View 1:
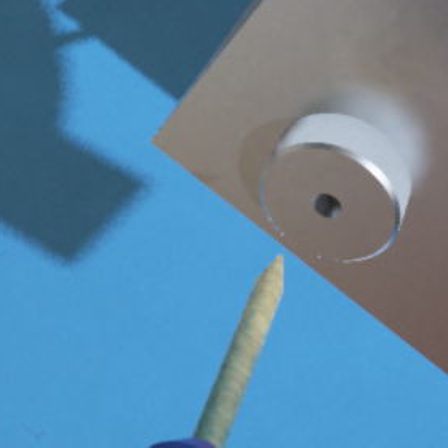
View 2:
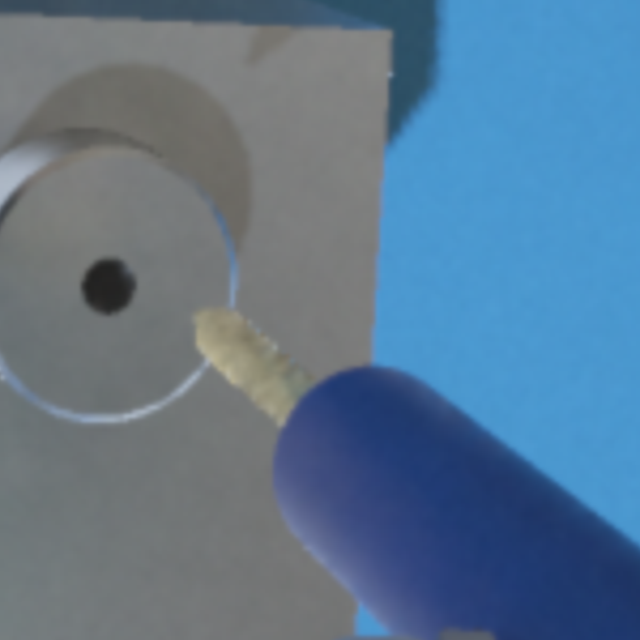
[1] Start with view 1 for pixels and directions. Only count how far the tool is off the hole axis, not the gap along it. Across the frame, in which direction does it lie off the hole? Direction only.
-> left
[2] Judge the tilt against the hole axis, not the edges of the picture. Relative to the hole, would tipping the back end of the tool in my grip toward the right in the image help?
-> No
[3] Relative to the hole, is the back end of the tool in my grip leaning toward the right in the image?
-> Yes
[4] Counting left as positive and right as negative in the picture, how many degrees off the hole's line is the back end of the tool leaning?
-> -3°
